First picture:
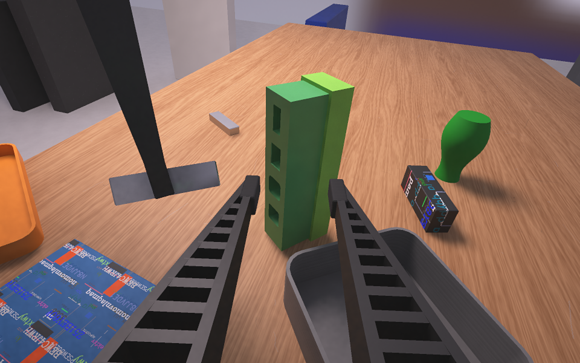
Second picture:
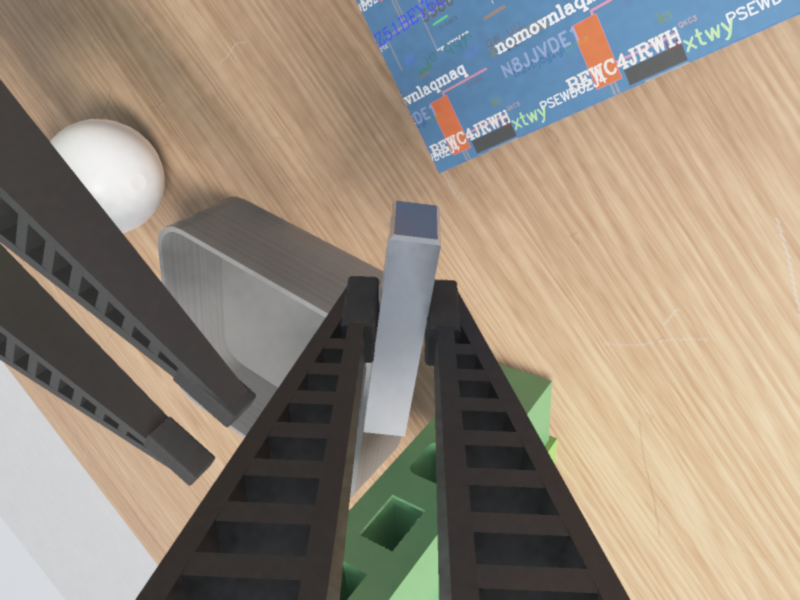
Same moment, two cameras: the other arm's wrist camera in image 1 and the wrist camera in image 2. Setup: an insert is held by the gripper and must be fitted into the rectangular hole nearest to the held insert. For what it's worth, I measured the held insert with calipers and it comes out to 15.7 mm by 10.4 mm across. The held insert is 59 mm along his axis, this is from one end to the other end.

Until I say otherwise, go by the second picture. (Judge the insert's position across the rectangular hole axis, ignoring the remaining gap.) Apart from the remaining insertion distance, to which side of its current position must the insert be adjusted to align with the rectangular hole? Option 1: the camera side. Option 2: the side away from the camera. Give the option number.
2
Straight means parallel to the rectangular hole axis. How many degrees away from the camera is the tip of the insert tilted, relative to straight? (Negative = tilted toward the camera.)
7.4°
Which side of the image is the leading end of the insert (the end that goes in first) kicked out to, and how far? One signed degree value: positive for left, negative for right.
10.3°
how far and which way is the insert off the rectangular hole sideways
1.2 mm right
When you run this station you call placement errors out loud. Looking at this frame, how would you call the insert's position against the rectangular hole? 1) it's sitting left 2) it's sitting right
2
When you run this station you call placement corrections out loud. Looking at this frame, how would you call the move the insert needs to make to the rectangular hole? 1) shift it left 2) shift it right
1
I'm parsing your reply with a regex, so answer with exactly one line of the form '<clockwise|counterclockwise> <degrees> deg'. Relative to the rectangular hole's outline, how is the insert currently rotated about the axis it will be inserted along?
counterclockwise 32.7 deg
